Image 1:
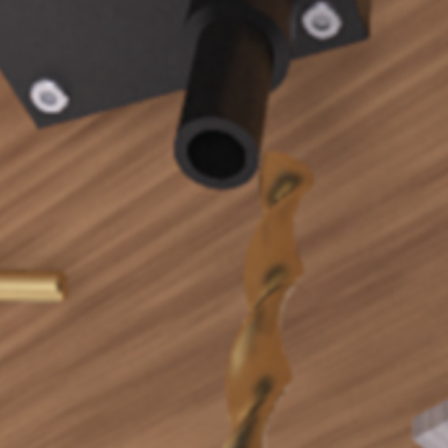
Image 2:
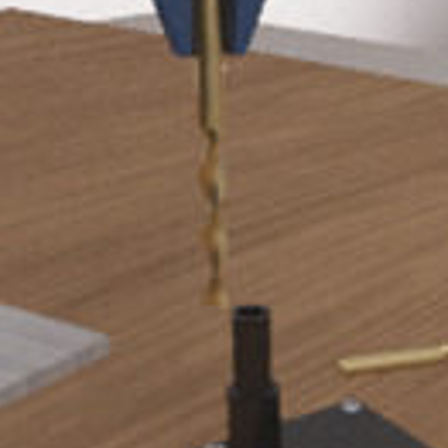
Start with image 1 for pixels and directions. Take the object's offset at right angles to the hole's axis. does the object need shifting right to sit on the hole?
no
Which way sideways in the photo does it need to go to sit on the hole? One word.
left
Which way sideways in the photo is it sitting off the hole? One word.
right
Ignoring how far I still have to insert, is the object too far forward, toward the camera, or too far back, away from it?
It's too far forward.
